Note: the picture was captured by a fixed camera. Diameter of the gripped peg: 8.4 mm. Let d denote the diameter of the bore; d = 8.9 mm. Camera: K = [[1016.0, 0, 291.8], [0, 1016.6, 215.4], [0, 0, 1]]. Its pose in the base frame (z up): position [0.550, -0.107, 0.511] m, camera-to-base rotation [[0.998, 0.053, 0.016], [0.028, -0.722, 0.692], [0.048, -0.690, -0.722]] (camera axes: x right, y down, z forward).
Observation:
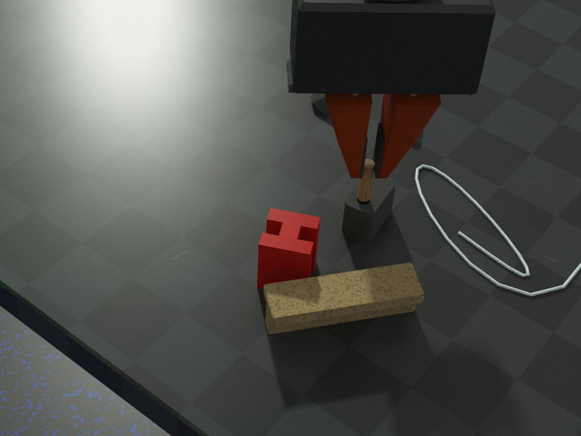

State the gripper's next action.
It's lined up and straight, so guide it straight in.
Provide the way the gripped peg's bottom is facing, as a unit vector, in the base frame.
[0.00, 0.00, -1.00]
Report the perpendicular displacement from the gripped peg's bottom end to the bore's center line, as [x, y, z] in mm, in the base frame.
[0.0, 0.0, 0.0]
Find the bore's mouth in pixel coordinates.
(363, 199)
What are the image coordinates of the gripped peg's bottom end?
(363, 197)
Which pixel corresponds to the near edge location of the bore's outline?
(362, 204)
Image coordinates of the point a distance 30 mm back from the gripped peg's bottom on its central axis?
(368, 164)
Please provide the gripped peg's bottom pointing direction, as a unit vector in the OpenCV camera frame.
[-0.05, 0.69, 0.72]
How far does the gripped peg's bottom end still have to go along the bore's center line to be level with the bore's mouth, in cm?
0.2 cm
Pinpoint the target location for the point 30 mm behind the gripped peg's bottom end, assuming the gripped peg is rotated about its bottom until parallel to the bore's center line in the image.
(368, 164)
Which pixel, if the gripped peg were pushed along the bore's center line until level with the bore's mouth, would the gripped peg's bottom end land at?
(363, 199)
